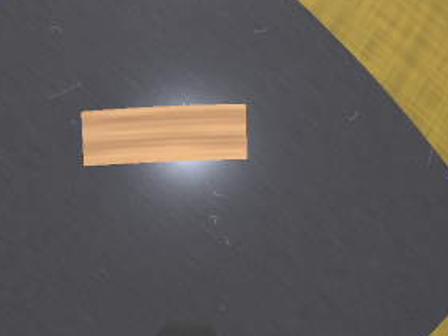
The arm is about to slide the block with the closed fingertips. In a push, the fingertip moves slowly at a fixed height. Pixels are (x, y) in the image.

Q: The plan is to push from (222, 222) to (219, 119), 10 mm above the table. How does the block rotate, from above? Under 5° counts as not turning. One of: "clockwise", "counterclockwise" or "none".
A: counterclockwise
